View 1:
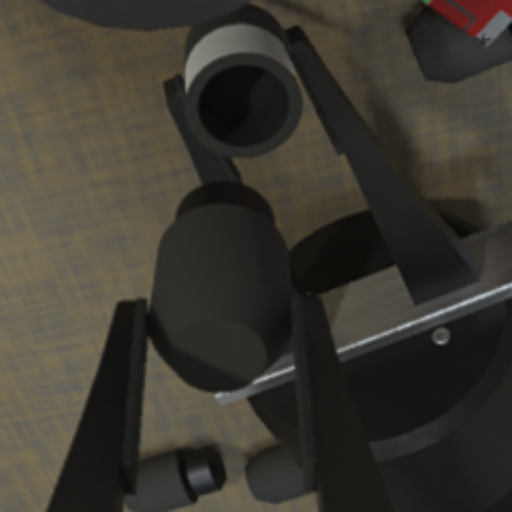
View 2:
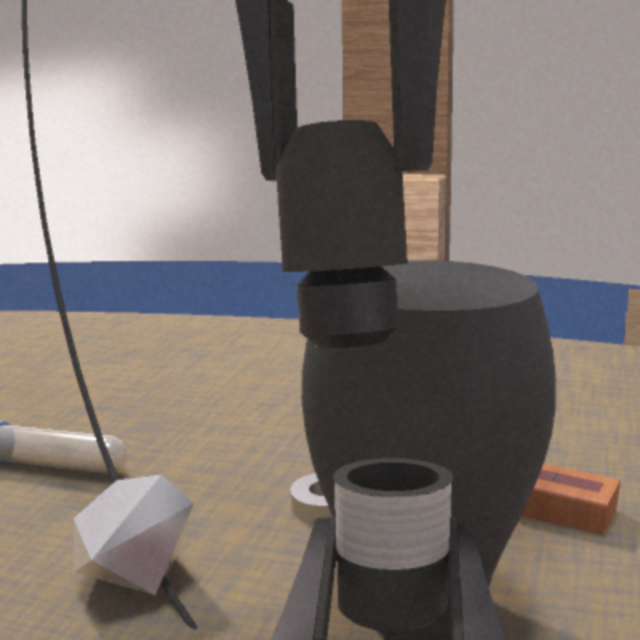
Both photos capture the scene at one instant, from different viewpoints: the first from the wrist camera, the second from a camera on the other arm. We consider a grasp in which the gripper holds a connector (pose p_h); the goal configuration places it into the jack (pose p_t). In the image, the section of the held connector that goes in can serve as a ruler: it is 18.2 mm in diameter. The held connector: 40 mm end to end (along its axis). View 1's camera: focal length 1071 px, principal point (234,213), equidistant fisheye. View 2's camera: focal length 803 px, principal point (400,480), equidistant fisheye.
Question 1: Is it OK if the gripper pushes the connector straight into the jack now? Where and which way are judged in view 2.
Not yet. Swing the connector's tail end 4° to the right, pivoting on its leading end. Shift the connector 8 mm to the right and 5 mm away from the viewer. Then guide it straight in.
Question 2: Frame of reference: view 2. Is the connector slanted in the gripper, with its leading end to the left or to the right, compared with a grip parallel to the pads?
right
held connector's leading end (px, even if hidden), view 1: (225,215)
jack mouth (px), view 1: (243,106)
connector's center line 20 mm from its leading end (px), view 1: (221,280)
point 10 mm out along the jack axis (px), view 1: (246,129)
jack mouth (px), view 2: (393,476)
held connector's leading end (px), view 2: (350,343)
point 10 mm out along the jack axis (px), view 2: (393,427)
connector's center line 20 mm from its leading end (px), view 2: (343,234)
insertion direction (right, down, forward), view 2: [-0.01, 0.95, 0.32]
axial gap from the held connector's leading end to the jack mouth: 27 mm
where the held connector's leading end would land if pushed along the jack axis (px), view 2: (351,484)
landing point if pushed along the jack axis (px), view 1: (219,143)
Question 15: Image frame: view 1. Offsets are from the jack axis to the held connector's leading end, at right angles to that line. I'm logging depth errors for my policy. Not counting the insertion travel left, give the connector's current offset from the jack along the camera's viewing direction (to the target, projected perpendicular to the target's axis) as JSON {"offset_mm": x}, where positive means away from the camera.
{"offset_mm": 8}
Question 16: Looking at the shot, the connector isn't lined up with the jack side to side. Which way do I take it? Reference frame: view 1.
Right
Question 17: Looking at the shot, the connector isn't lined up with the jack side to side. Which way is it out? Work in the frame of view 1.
Left
